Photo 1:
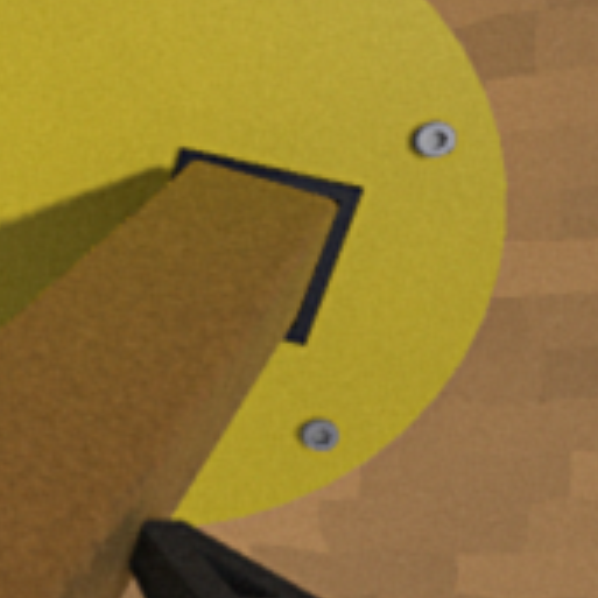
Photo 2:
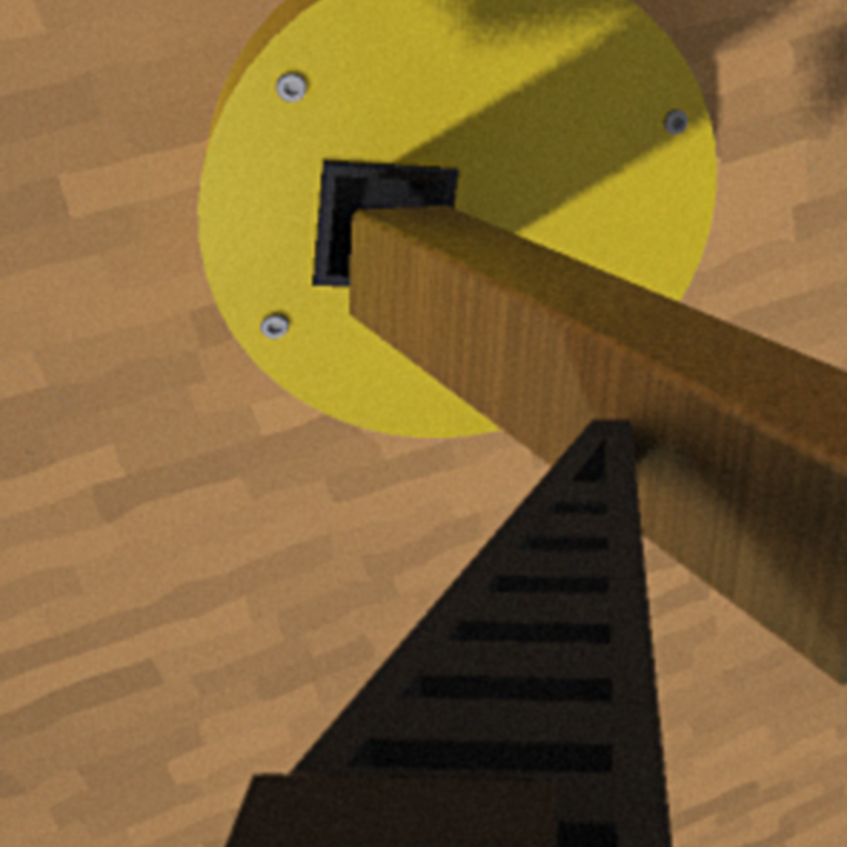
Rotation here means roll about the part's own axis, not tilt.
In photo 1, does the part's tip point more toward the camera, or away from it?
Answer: Away
